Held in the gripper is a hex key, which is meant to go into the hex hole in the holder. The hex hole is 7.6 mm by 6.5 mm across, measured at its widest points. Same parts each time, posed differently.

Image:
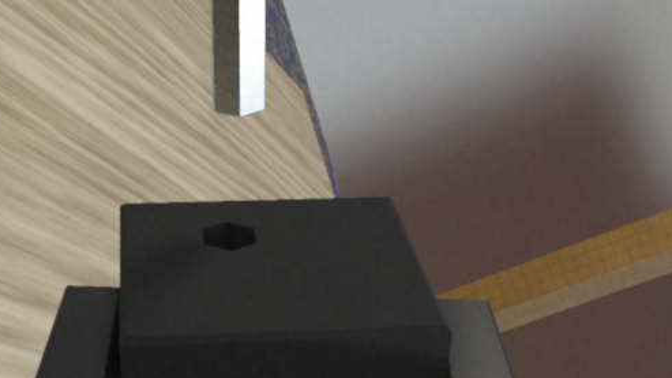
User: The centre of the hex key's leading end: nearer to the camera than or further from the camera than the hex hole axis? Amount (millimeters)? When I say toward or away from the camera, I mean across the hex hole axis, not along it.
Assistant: Further, 4.5 mm

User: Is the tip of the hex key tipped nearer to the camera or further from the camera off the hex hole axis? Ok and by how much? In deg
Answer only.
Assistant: Further, 2 degrees

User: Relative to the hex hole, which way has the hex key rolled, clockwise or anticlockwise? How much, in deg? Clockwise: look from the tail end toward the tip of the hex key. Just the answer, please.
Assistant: Anticlockwise, 1 degree

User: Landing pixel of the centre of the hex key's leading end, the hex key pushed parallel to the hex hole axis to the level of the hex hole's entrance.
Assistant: (236, 219)

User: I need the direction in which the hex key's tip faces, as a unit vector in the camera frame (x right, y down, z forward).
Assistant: [-0.01, 0.79, 0.62]

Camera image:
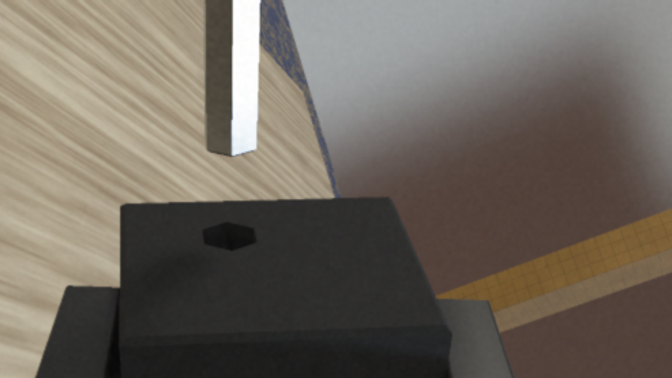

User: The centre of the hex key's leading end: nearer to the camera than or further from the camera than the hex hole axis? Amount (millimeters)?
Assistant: 0.0 mm

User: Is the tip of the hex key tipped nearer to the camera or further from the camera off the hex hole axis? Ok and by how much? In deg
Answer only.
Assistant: 0 degrees

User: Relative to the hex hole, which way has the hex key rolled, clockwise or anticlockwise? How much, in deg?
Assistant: 0 degrees

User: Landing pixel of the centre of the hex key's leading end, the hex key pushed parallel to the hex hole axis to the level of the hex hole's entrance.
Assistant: (229, 236)

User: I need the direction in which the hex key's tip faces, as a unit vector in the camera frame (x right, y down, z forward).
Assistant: [-0.03, 0.81, 0.59]

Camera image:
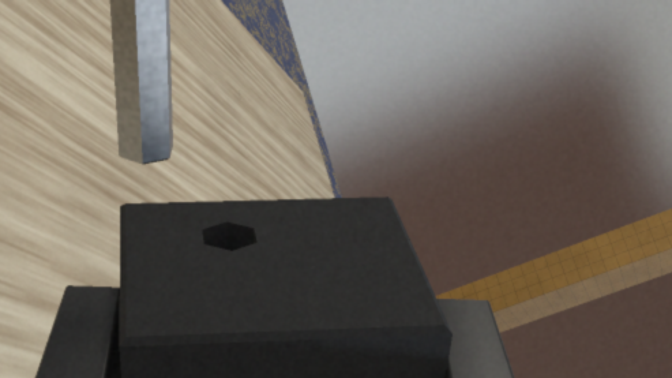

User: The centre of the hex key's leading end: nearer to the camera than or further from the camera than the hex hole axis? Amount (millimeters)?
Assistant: Nearer, 3.4 mm

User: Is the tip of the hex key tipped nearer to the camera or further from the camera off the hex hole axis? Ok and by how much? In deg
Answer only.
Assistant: 0 degrees

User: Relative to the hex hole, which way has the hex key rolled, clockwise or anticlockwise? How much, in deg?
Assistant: Clockwise, 8 degrees

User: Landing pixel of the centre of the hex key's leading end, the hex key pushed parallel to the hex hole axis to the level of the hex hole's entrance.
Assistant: (150, 250)

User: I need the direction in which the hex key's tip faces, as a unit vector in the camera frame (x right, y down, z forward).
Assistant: [-0.03, 0.81, 0.59]

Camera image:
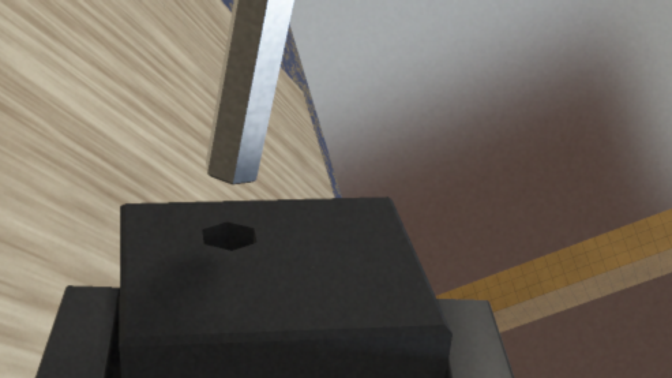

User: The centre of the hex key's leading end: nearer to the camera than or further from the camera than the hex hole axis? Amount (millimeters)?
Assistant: Nearer, 2.4 mm

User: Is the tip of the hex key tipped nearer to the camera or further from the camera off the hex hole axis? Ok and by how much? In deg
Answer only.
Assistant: Nearer, 1 degree

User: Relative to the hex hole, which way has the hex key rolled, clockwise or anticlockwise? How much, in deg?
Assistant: Clockwise, 1 degree

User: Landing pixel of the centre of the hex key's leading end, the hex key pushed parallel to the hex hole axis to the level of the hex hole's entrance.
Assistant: (229, 245)

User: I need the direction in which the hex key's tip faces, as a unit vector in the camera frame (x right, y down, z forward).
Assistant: [-0.19, 0.81, 0.56]

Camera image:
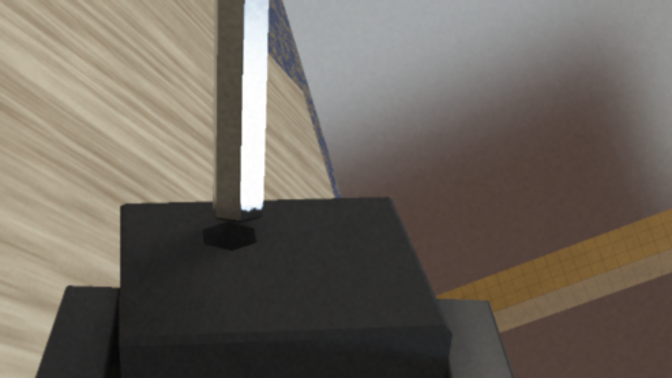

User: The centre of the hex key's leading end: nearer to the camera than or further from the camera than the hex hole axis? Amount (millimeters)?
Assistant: Further, 1.8 mm

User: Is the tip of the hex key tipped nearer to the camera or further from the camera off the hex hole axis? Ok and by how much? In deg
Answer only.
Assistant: Nearer, 10 degrees

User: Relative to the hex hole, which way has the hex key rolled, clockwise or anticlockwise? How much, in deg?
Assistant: Anticlockwise, 2 degrees

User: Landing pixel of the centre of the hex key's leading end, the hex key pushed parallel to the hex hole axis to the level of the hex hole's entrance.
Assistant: (237, 229)

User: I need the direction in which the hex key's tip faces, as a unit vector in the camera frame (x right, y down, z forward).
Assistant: [-0.03, 0.90, 0.44]

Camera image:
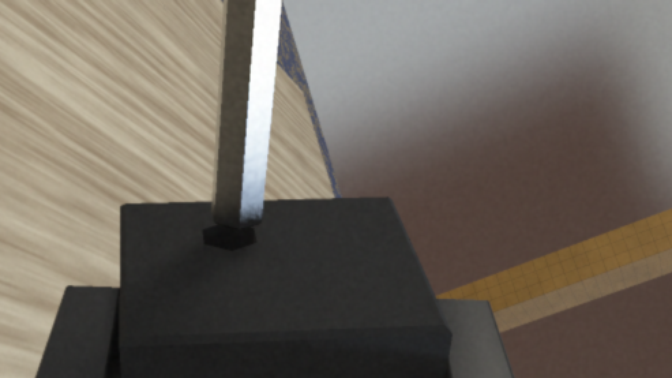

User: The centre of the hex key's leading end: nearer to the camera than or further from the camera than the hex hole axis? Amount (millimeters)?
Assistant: Nearer, 1.0 mm

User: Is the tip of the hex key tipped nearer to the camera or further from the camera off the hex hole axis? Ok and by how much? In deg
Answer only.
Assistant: Nearer, 2 degrees

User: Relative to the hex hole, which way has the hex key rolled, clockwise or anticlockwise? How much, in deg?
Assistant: Anticlockwise, 2 degrees

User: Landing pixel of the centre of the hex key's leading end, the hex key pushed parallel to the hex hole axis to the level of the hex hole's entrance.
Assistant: (235, 239)

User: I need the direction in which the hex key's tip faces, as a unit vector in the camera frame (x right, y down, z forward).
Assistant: [-0.08, 0.83, 0.55]

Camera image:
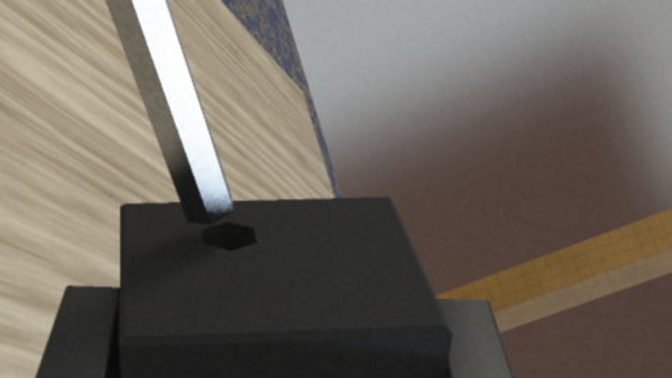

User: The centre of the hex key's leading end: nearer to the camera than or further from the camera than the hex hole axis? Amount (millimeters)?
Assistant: Nearer, 0.1 mm

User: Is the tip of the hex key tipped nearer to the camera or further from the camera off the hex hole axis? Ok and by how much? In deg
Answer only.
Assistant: Further, 8 degrees

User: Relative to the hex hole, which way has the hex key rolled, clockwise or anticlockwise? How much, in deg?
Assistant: Clockwise, 1 degree

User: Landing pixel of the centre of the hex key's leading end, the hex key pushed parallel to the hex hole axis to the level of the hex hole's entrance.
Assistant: (210, 236)

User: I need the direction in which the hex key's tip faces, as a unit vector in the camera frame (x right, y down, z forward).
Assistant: [0.25, 0.70, 0.67]

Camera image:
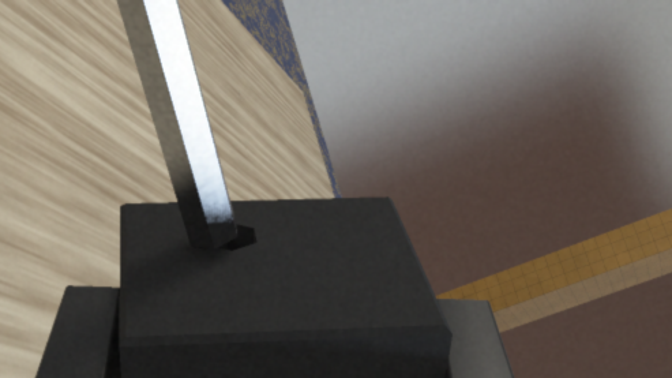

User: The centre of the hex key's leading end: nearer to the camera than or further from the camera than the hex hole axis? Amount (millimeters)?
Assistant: Nearer, 2.5 mm

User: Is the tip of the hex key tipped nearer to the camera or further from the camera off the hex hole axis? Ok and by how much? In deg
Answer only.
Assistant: Further, 6 degrees

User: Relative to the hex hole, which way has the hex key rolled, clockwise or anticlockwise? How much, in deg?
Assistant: Clockwise, 2 degrees

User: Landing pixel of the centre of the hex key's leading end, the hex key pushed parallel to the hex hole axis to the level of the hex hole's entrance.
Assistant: (214, 245)

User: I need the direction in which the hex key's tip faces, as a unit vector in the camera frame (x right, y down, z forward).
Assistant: [0.20, 0.73, 0.65]
